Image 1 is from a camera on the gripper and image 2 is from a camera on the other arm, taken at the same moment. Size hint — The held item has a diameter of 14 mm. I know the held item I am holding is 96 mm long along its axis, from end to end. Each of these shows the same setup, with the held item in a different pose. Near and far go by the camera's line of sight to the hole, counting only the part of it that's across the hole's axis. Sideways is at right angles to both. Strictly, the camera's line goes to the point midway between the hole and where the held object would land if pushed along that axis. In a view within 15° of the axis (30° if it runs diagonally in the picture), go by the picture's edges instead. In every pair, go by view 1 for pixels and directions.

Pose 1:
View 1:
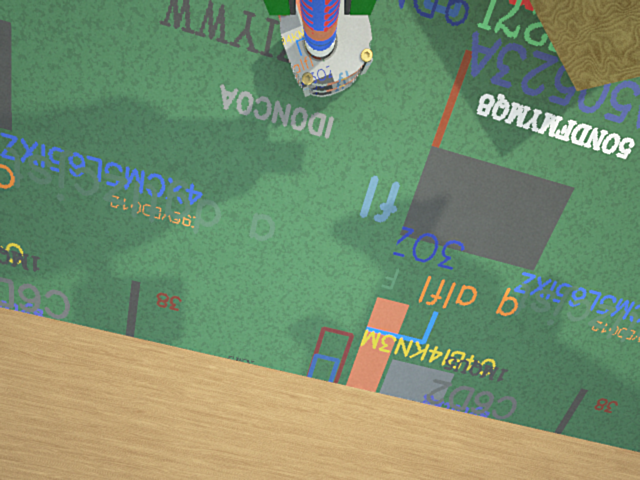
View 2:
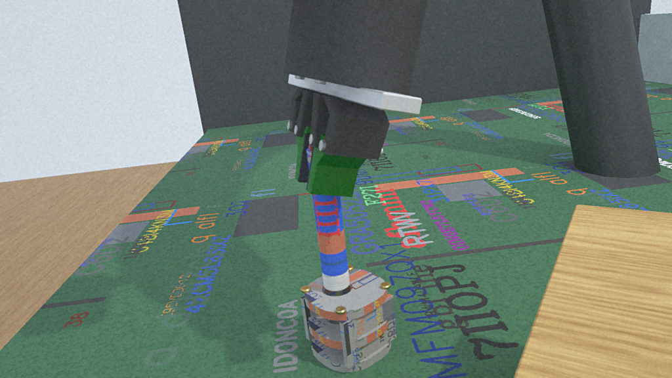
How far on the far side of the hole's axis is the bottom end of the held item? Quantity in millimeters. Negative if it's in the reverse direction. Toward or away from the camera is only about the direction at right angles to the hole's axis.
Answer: 0.0
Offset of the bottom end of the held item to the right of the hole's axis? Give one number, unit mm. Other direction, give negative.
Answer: 0.0

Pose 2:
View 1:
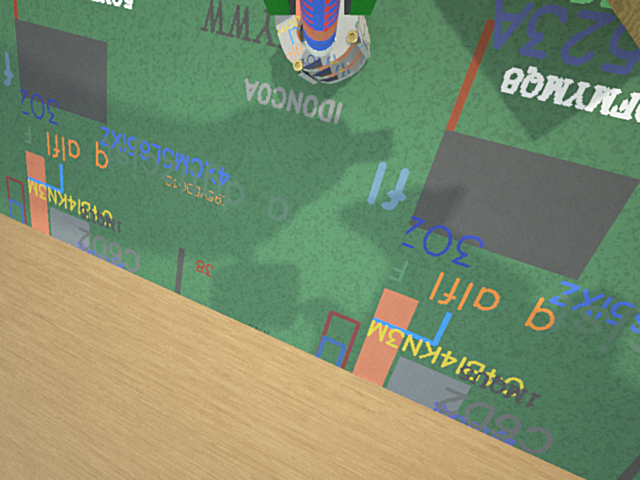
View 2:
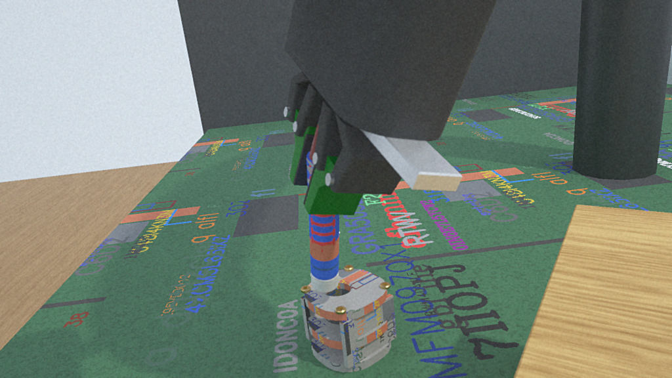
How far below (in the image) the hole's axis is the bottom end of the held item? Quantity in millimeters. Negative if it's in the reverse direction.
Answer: 8.7
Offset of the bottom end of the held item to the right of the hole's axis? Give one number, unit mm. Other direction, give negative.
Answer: 8.7

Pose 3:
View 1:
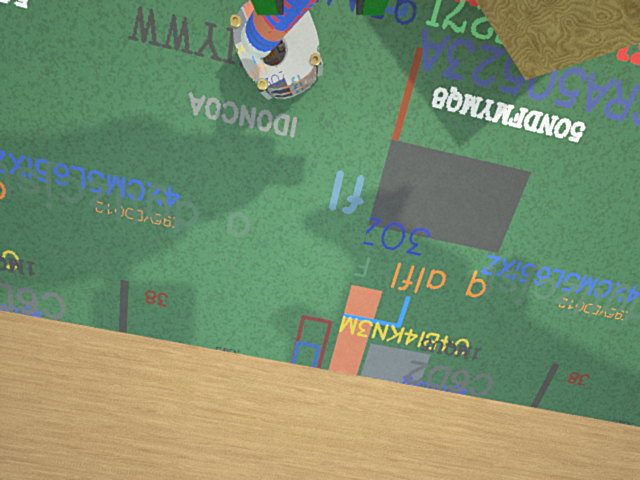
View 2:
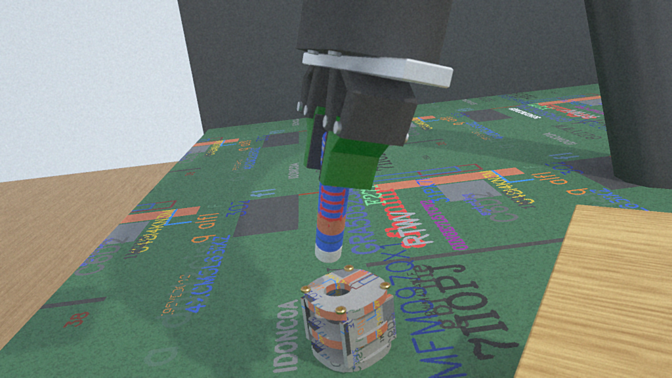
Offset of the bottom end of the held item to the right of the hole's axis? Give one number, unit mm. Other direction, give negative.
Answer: -4.4

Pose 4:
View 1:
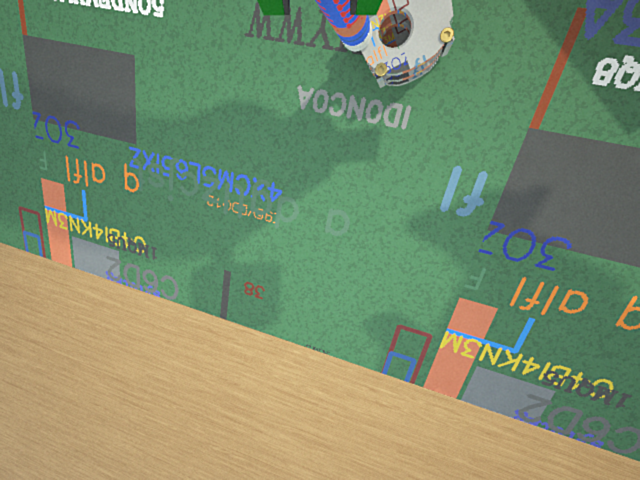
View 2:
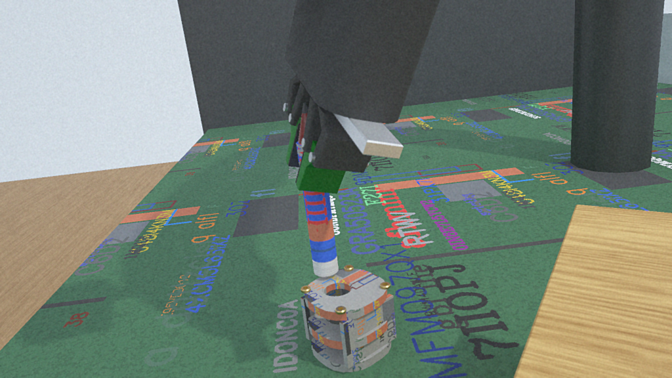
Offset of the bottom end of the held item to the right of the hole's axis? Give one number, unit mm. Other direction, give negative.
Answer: -16.1

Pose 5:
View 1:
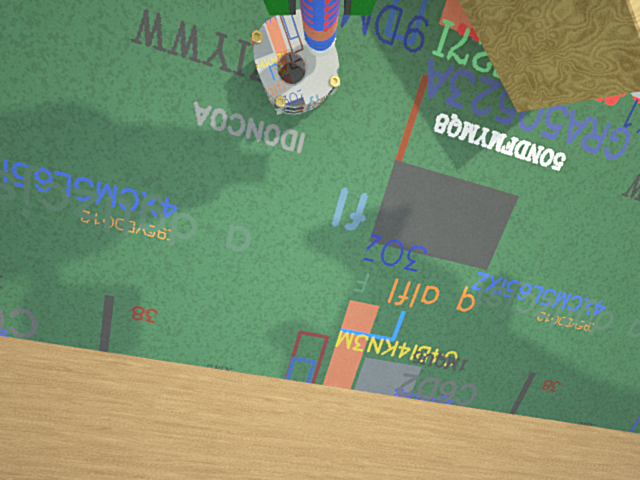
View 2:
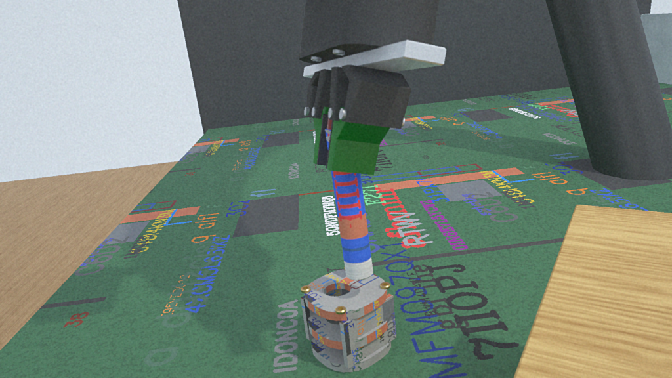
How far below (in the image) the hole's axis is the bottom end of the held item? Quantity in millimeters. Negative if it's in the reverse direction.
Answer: -8.9
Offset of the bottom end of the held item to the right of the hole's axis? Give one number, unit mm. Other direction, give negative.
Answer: 13.3

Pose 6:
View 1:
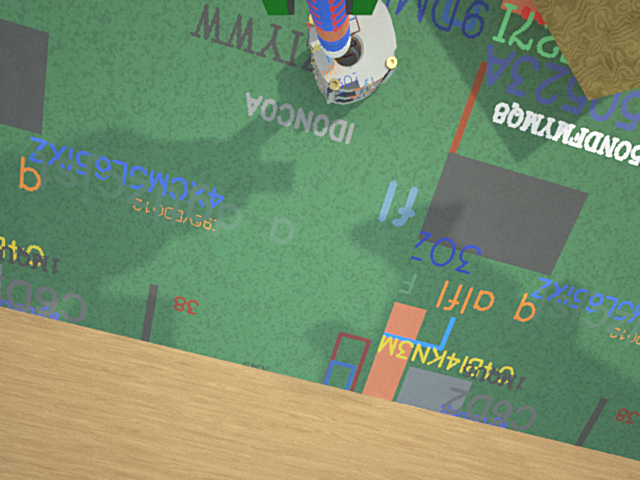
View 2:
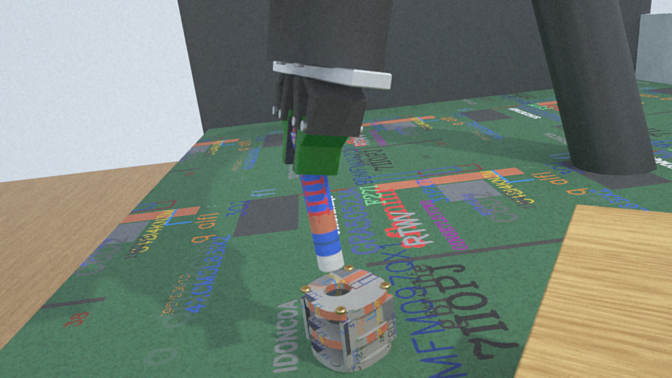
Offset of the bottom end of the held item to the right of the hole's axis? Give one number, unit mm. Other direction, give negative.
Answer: -6.3
